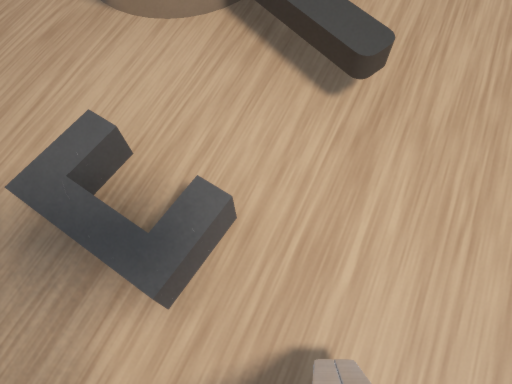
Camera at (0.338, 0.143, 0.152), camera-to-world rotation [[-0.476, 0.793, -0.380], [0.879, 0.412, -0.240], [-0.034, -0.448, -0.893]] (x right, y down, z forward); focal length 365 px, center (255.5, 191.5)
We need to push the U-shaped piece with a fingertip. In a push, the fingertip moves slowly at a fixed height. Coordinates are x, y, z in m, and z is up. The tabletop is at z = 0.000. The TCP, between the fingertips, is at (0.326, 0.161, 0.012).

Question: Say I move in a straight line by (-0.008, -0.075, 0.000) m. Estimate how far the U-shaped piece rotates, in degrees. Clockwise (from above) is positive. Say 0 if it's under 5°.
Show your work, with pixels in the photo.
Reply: The push goes from (333, 367) to (168, 248).
In the photo, it goes mostly left.
The center of mass is at (118, 212).
The push's line passes through the center of mass.
Pushing left, through the center of mass, slides it with almost no turn.
Answer: 0

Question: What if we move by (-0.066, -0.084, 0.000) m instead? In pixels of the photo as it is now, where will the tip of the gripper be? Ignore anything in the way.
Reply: (222, 134)
